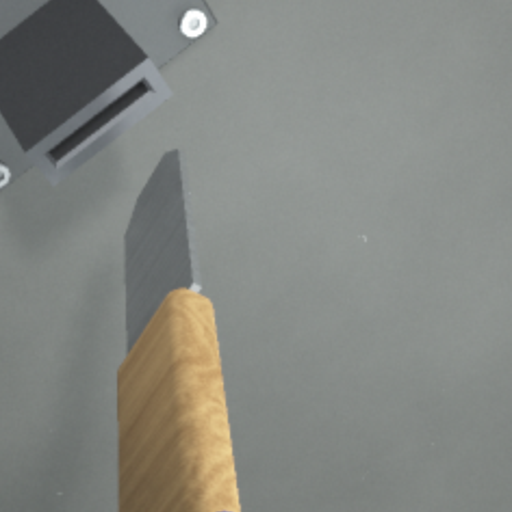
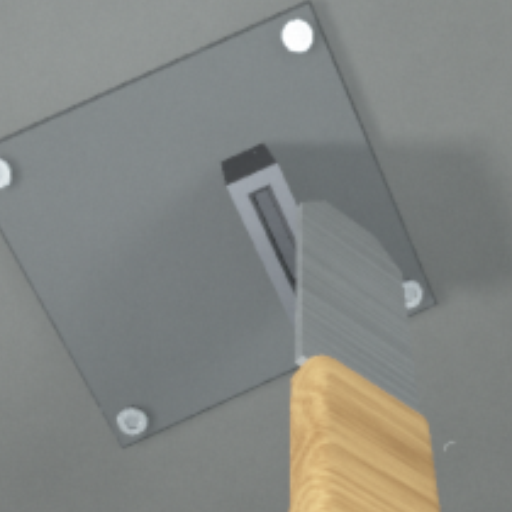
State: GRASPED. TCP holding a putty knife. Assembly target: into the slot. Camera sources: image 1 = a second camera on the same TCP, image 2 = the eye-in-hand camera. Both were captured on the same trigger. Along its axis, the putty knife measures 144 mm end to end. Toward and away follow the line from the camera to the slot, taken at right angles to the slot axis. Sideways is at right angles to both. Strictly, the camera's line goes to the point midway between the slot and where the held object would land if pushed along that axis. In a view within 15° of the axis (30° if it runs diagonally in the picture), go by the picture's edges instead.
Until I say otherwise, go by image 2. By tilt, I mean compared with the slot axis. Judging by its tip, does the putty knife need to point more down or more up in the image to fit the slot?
down
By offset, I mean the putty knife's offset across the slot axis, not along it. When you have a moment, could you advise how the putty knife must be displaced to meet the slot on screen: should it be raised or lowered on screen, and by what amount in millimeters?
Lowered, 7 mm
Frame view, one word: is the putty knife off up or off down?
up
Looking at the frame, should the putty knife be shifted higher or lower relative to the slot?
Lower
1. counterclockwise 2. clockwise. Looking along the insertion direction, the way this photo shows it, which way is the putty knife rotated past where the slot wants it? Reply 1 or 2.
1
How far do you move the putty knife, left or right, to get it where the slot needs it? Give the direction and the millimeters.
11 mm left
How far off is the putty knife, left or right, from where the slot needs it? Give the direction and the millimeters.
11 mm right
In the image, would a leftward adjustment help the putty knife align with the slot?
Yes
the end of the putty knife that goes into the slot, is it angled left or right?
right
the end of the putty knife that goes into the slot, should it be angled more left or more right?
left
